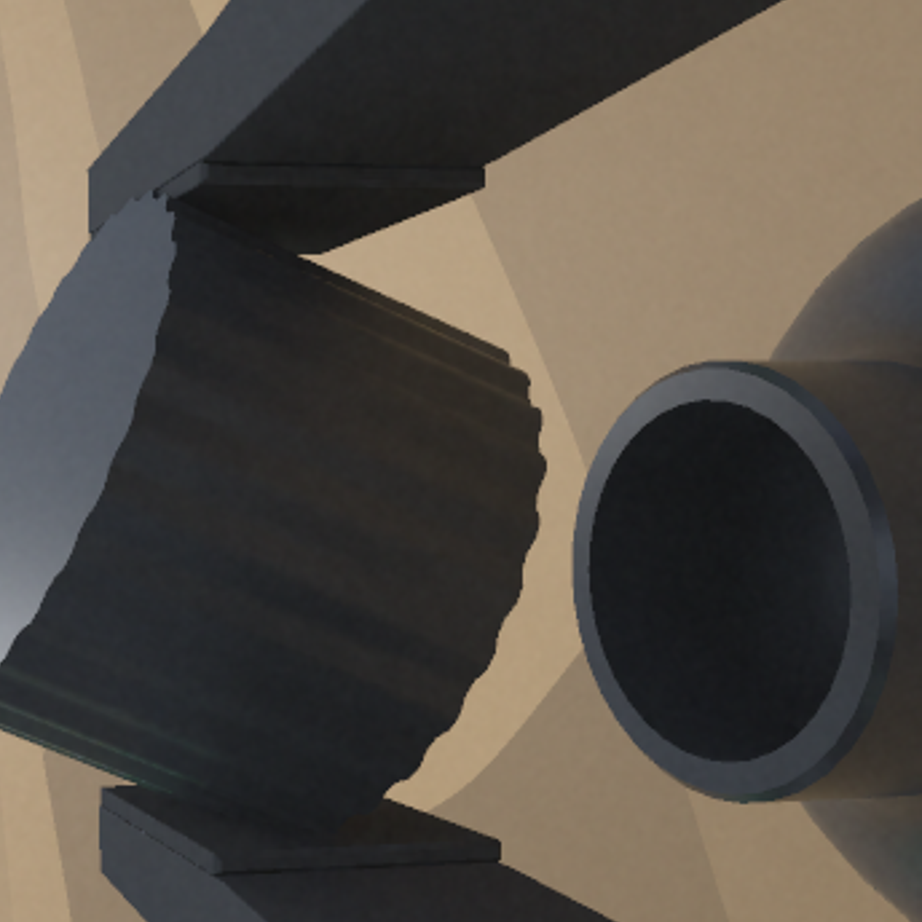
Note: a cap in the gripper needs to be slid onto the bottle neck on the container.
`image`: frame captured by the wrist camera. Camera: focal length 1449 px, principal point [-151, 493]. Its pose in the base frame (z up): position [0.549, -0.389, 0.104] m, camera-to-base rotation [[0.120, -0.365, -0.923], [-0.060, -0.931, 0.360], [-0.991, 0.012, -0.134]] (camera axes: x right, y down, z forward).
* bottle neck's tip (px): [703, 579]
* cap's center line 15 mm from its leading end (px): [131, 488]
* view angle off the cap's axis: 63 degrees
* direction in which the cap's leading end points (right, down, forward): [0.92, 0.38, 0.13]
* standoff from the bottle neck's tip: 0.022 m
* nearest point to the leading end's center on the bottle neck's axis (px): [361, 587]
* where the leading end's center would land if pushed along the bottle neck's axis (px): [698, 577]
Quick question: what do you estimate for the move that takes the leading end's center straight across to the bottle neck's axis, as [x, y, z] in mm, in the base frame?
[0.4, -0.3, 0.0]
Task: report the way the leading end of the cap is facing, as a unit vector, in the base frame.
[-0.15, -0.36, -0.92]
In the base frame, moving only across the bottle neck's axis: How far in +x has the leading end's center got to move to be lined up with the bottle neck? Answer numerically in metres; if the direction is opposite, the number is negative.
0.000
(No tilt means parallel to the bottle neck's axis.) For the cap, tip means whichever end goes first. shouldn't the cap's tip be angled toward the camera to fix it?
yes
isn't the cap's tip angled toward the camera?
no
